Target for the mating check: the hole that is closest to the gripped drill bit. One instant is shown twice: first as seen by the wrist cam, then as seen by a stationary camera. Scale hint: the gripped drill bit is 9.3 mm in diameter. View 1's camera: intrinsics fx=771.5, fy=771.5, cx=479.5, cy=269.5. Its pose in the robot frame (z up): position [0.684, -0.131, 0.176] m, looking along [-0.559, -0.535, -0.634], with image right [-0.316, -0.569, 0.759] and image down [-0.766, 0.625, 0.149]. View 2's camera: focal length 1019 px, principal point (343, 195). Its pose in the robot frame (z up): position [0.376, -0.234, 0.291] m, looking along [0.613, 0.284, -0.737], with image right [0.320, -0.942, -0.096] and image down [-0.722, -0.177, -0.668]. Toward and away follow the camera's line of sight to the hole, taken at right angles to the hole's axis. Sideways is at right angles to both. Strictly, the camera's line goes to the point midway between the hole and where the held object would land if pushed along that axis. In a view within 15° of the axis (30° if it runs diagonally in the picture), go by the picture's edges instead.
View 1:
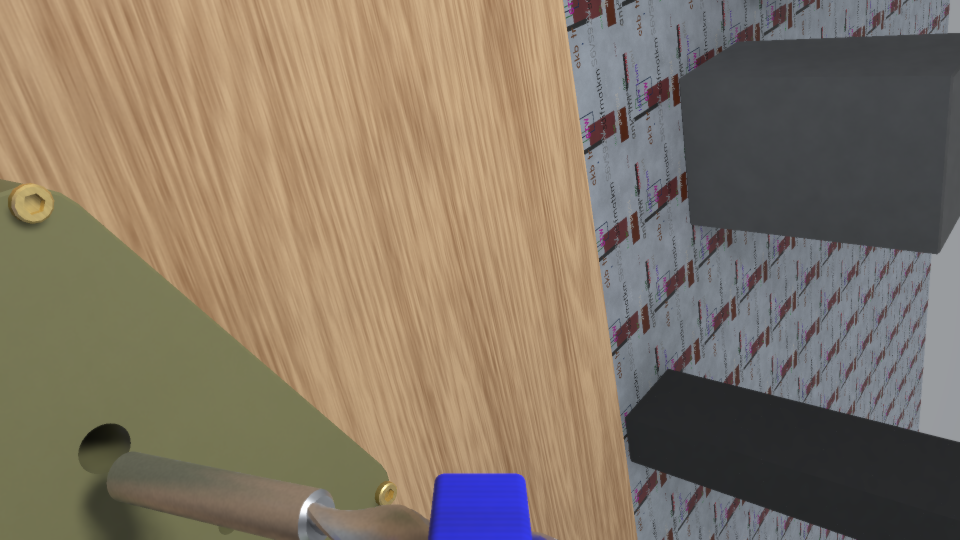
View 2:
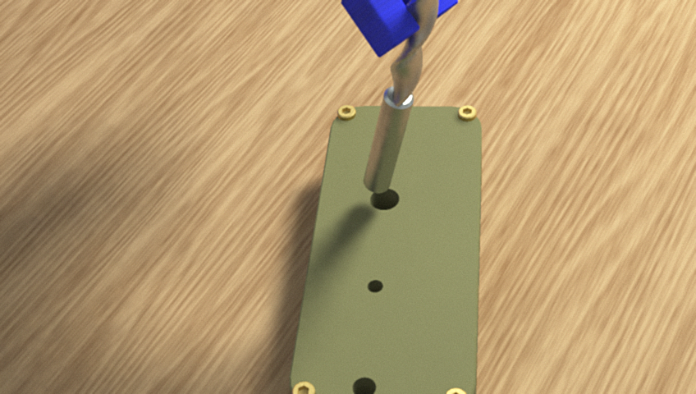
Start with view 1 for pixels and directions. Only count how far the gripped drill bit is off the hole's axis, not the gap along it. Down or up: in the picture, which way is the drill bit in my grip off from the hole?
down
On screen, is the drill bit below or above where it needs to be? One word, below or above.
below
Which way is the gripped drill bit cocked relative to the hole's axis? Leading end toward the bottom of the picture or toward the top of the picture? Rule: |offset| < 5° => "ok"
down
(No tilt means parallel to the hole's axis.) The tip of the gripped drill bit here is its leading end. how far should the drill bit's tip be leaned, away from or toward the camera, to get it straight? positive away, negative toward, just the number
+6°
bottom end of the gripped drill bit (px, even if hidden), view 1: (125, 475)
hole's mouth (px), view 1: (105, 448)
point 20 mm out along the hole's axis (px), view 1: (155, 481)
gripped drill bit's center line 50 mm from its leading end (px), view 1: (339, 523)
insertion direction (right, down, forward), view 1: [-0.76, -0.15, 0.63]
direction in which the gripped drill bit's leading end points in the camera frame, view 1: [-0.89, -0.03, 0.45]
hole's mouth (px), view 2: (384, 199)
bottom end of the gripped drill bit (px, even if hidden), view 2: (376, 183)
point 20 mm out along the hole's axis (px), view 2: (380, 159)
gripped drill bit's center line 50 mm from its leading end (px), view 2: (401, 87)
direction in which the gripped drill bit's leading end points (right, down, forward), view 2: [-0.12, 0.56, 0.82]
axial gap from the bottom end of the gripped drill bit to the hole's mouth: 9.4 mm
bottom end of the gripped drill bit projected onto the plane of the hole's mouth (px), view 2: (378, 201)
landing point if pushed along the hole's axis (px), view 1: (102, 460)
